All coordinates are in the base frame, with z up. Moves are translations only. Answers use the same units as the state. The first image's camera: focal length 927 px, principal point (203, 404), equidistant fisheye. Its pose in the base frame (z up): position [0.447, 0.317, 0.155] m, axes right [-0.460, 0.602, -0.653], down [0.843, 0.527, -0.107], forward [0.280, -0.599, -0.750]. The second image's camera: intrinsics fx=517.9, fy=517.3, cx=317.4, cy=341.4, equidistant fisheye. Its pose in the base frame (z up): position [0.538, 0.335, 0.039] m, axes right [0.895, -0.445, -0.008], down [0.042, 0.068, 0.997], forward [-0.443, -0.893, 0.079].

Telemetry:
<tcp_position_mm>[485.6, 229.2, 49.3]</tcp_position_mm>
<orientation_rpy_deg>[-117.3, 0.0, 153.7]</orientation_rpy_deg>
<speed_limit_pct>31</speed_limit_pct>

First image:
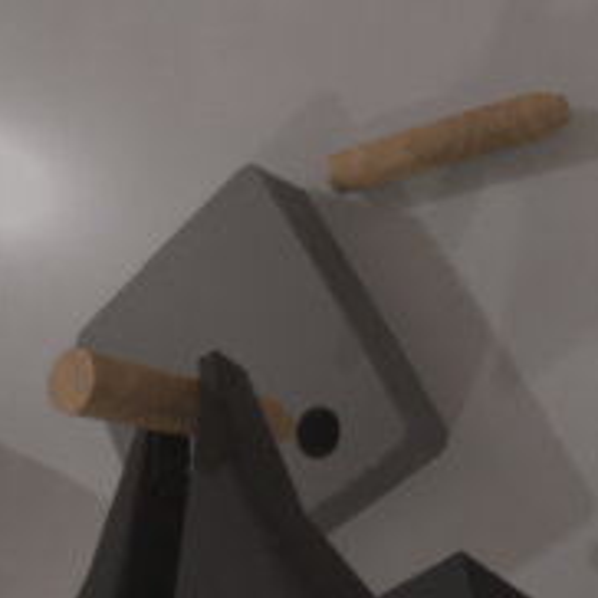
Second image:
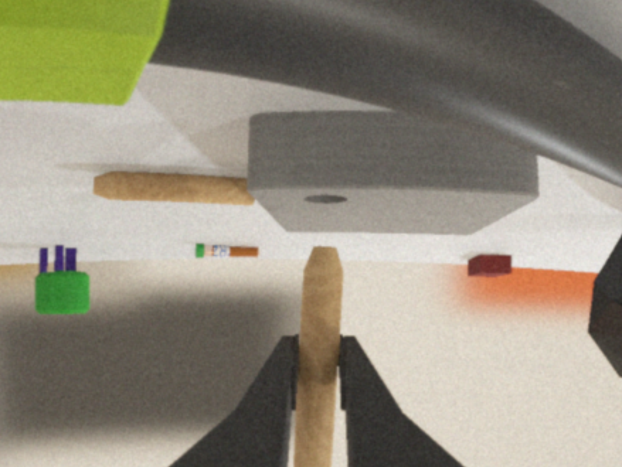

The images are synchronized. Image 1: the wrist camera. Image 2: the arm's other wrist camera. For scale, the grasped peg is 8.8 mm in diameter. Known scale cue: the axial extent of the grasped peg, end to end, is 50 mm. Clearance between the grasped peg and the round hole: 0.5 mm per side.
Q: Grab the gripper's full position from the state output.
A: [485.6, 229.2, 49.3]

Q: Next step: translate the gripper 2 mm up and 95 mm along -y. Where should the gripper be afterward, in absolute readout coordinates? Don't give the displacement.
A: [485.6, 134.2, 51.3]

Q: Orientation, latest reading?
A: [-117.3, 0.0, 153.7]
